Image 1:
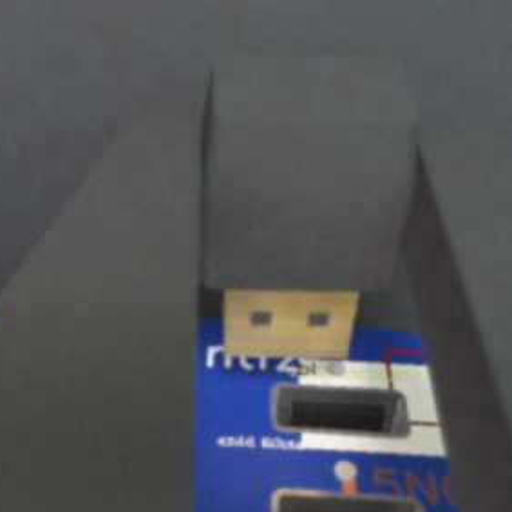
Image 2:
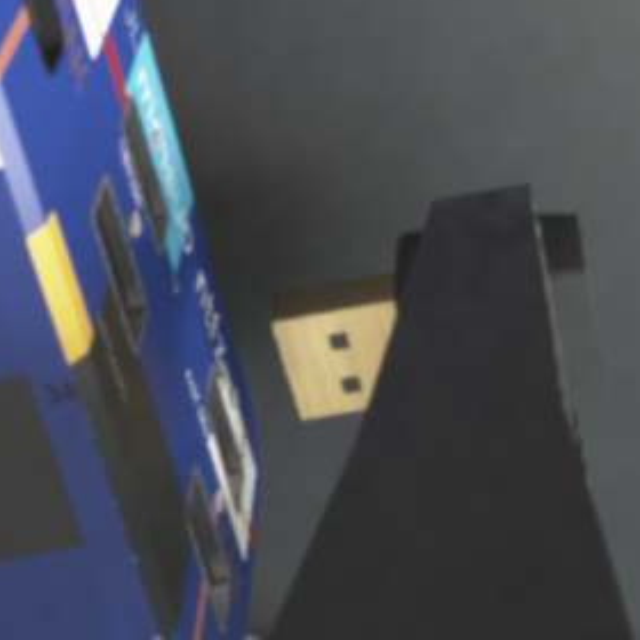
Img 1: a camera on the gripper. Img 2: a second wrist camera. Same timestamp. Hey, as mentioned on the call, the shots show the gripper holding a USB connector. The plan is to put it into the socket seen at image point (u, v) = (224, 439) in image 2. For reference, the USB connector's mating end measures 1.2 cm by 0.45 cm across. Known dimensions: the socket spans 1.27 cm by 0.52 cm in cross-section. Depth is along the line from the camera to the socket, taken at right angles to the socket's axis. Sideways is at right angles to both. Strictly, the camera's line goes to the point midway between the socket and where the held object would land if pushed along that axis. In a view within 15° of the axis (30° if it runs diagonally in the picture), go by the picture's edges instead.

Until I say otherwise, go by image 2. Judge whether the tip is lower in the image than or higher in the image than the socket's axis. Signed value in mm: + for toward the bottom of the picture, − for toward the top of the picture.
-6.2

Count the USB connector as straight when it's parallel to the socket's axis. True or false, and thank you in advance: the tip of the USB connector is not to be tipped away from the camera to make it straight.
True

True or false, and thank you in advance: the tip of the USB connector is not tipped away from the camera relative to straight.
False

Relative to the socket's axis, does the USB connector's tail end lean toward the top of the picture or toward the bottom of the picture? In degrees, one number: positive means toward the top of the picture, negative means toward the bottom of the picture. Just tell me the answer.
-1

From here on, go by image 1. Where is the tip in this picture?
(283, 341)

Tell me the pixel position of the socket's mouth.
(339, 410)

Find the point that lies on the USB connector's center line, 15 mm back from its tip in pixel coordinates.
(296, 228)

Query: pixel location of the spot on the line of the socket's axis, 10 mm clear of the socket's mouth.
(351, 341)

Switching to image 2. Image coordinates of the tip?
(287, 356)

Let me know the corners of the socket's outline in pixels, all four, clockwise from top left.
(212, 367), (242, 470), (237, 511), (205, 405)

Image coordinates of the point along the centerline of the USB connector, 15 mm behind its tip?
(442, 329)

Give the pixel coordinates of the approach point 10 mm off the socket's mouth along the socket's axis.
(328, 418)

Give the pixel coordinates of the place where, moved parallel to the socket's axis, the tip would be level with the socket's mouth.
(212, 371)

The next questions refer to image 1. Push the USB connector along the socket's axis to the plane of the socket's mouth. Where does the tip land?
(278, 389)
